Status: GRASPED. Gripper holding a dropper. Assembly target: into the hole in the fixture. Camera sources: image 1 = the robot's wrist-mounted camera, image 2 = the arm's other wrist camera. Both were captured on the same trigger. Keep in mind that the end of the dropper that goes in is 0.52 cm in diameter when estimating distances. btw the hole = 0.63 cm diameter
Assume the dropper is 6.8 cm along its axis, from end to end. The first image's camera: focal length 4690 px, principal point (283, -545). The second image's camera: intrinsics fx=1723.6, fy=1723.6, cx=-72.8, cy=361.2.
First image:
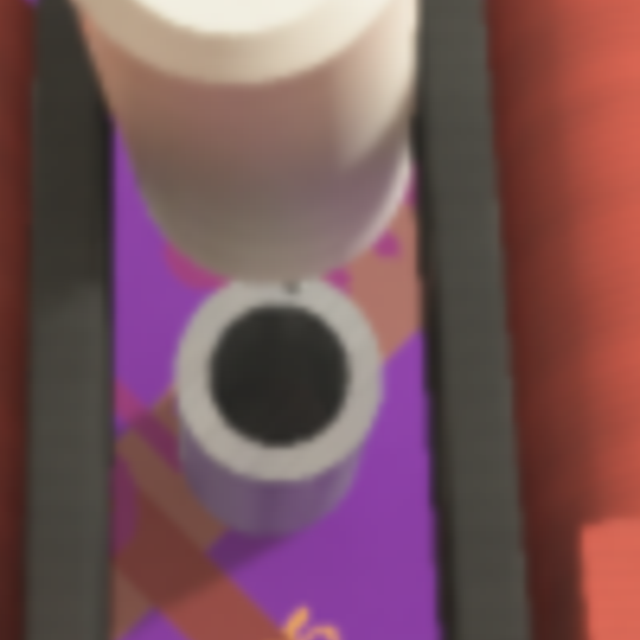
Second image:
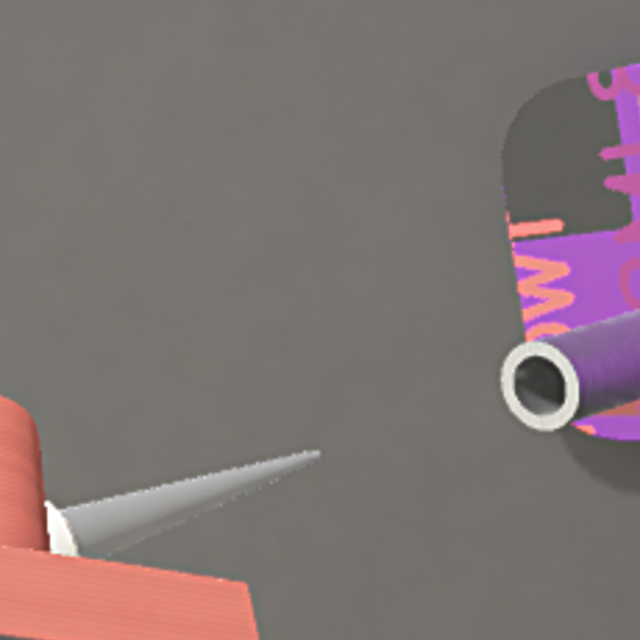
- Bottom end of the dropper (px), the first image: (292, 279)
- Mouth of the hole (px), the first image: (279, 375)
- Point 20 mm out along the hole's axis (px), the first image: (286, 321)
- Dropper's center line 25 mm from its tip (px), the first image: (276, 175)
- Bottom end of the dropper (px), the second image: (316, 455)
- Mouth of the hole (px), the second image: (539, 386)
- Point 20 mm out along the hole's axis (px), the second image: (407, 427)
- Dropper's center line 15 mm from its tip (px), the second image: (192, 497)
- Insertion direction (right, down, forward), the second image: [0.81, -0.19, 0.55]
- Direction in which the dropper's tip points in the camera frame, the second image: [0.83, -0.21, 0.52]
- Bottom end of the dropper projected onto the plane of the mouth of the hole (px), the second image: (538, 385)
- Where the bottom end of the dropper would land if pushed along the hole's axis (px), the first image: (279, 373)

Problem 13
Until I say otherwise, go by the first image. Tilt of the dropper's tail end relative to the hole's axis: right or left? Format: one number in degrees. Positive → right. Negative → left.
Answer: -2

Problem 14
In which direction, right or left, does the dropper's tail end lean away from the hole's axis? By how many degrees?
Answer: Left, 2°
